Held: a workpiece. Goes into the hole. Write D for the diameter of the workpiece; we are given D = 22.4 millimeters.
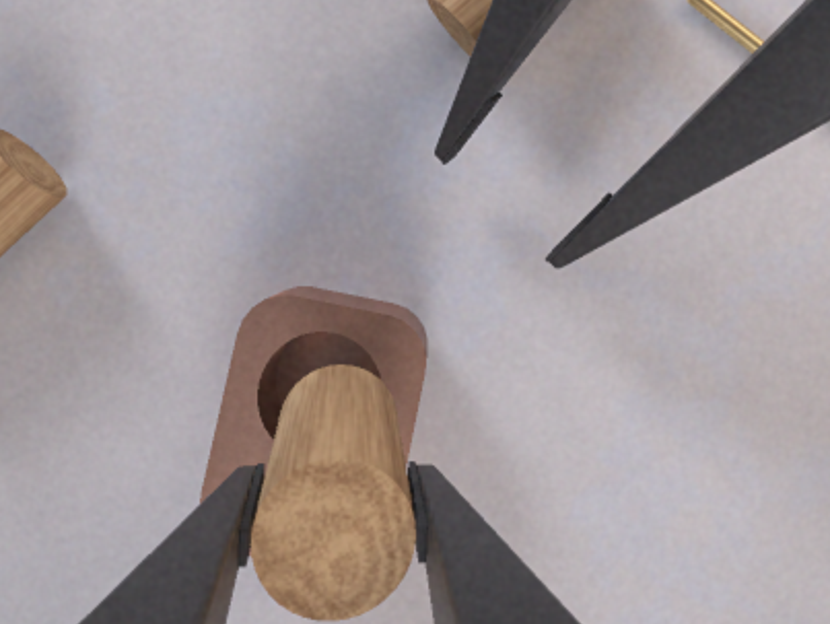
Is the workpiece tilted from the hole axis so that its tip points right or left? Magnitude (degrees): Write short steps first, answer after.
Tip at (339, 423)
30 mm back along its center line: (336, 492)
If it were straight, that would be at (315, 470)
The difference has a component of 20.5 px right
At about 6.49 px/mm, that's 20.5 / 6.49 = 3.2 mm
Its back end leans asin(3.2 / 30) = 6° that way, so its tip points left
Final answer: 6° left
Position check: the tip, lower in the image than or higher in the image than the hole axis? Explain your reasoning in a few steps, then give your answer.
Tip at (339, 423), hole at (320, 395)
Gap along the axis ≈ 13.5 mm
Pushed straight in, it lands at (346, 407)
Its miss has a component of 11.9 px toward the bottom of the picture
Scale that way ≈ 4.97 px/mm
Offset = 11.9 / 4.97 = 2.4 mm
Final answer: Lower
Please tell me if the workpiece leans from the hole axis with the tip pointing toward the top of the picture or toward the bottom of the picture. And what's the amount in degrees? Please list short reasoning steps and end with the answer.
Tip at (339, 423)
30 mm back along its center line: (336, 492)
If it were straight, that would be at (315, 470)
The difference has a component of 22.5 px toward the bottom of the picture
At about 6.72 px/mm, that's 22.5 / 6.72 = 3.3 mm
Its back end leans asin(3.3 / 30) = 6° that way, so its tip points toward the top of the picture
Final answer: 6° up
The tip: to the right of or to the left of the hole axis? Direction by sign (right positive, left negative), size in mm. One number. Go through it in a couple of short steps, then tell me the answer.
Tip at (339, 423), hole at (320, 395)
Gap along the axis ≈ 13.5 mm
Pushed straight in, it lands at (346, 407)
Its miss has a component of 26.7 px right
Scale that way ≈ 4.84 px/mm
Offset = 26.7 / 4.84 = 5.5 mm
Final answer: 5.5
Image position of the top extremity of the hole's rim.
(321, 331)
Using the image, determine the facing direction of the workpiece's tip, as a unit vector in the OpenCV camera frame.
[-0.13, -0.01, 0.99]
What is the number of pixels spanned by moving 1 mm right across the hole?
4.8
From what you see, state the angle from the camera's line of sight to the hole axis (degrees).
14
